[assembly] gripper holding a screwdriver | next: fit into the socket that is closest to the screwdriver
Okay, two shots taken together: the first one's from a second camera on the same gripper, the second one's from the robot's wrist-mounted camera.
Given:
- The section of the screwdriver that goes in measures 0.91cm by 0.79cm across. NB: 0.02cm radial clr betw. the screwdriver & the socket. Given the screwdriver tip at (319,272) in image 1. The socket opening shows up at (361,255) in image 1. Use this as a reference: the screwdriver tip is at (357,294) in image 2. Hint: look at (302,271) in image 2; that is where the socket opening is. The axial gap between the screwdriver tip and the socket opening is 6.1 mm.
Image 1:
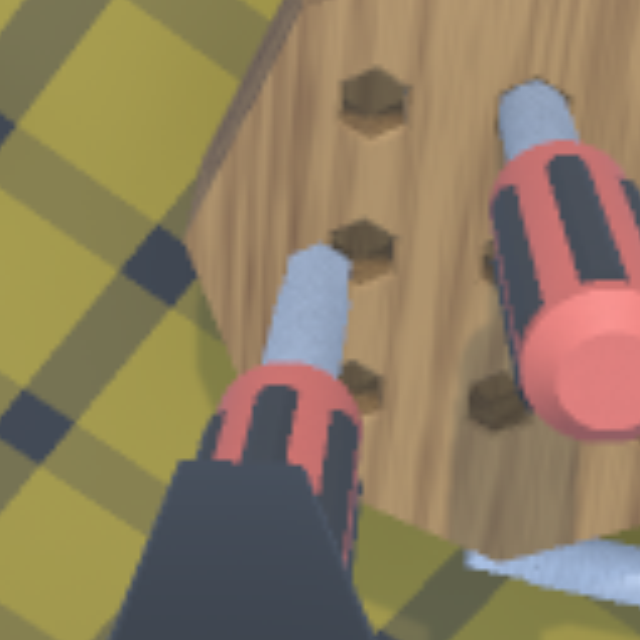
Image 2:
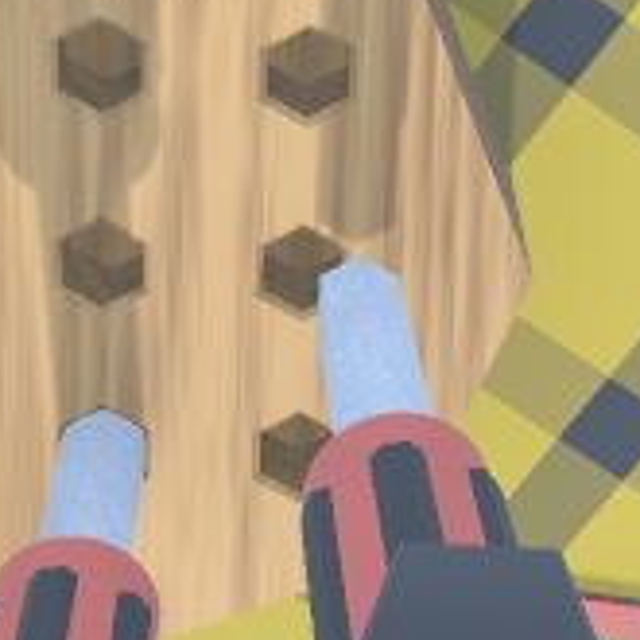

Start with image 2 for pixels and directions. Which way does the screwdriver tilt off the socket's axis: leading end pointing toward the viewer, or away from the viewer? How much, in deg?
0.1° away
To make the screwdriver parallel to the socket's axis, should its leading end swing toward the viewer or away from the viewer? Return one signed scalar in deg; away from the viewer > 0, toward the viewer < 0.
-0.1
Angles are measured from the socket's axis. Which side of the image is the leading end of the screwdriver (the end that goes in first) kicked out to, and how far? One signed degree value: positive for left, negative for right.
3.6°
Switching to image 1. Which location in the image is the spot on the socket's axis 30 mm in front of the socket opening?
(363,353)
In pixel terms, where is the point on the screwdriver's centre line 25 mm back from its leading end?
(303,355)
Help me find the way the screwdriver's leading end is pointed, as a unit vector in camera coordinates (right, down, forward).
[0.12, -0.37, 0.92]
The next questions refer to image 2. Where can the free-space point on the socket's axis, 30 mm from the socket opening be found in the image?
(300,400)
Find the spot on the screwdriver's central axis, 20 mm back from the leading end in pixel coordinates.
(374,380)
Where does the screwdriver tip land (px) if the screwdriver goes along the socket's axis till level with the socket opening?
(356,271)
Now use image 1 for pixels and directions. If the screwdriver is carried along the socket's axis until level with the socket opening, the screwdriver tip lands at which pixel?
(320,254)
